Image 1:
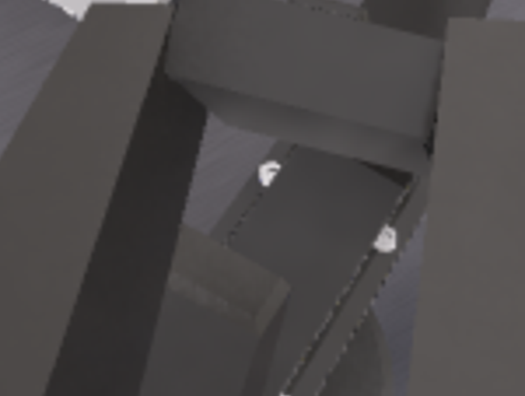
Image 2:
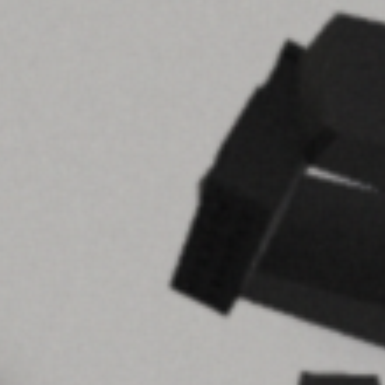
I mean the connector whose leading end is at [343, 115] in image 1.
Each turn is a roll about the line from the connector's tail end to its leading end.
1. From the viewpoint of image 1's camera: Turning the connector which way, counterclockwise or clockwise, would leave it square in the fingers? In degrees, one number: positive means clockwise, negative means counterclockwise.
-12
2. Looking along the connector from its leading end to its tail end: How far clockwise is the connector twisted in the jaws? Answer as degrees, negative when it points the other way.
-12
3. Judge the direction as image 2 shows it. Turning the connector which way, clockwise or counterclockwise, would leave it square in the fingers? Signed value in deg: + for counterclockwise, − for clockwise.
-12
